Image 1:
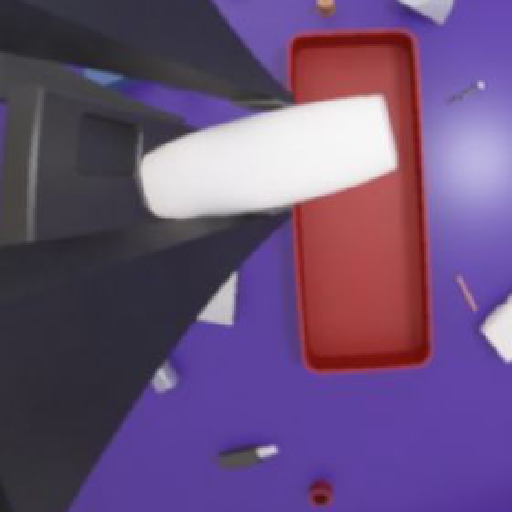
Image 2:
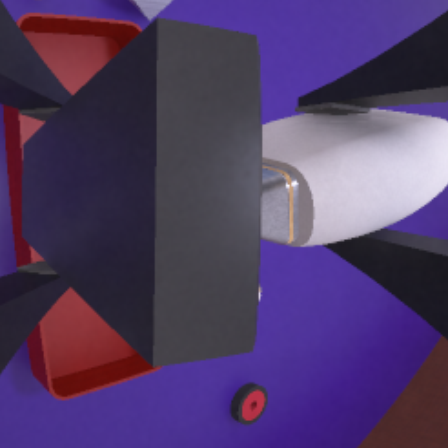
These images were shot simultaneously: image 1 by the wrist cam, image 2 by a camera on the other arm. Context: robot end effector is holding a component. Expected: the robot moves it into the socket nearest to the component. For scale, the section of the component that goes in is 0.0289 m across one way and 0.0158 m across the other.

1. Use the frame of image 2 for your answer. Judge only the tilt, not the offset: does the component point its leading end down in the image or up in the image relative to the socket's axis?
down

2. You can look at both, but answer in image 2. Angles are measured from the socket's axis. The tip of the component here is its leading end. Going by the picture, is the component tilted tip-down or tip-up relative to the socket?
tip-down

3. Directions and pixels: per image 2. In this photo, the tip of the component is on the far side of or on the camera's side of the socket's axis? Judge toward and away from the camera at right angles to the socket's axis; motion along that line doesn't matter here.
far side

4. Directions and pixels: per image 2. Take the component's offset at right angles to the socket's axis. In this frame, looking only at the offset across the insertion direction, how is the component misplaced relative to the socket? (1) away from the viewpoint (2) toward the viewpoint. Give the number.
1

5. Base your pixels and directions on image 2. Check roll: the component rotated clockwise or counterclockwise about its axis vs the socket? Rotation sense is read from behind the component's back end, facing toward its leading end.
counterclockwise

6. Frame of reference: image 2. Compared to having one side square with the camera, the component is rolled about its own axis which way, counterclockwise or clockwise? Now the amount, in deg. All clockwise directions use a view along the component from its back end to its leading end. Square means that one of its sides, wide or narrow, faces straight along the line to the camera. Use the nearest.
counterclockwise, 24°

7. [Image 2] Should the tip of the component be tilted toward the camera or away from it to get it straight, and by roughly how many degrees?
Away from the camera, 4°

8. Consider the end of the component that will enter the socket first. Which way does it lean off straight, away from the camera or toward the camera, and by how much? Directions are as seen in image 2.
Toward the camera, 4°

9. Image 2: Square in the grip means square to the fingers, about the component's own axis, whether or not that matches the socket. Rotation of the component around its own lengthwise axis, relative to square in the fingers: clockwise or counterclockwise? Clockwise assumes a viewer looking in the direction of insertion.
counterclockwise

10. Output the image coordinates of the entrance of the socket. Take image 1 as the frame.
(111, 147)

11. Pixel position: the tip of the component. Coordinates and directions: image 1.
(157, 181)

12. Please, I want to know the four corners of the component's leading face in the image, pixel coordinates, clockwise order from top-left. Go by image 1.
(133, 169), (168, 158), (177, 192), (144, 209)

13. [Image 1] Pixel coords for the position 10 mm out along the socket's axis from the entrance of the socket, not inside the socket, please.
(135, 148)

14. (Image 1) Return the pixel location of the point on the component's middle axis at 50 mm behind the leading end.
(309, 146)

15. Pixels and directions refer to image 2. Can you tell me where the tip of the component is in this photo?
(229, 201)

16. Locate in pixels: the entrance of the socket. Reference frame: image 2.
(169, 151)

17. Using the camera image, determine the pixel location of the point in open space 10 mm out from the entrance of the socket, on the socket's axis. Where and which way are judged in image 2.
(214, 154)

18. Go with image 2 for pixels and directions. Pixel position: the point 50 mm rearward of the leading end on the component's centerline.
(367, 155)

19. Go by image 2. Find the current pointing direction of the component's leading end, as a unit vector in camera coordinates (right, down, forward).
[-0.89, 0.25, -0.38]

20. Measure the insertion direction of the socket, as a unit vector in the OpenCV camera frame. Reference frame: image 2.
[-0.94, -0.01, -0.34]

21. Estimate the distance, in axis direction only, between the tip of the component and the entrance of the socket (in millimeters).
16.4 mm

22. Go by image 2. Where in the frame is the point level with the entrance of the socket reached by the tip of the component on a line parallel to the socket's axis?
(160, 201)

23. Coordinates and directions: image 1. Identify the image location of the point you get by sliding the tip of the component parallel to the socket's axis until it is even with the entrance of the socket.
(118, 178)
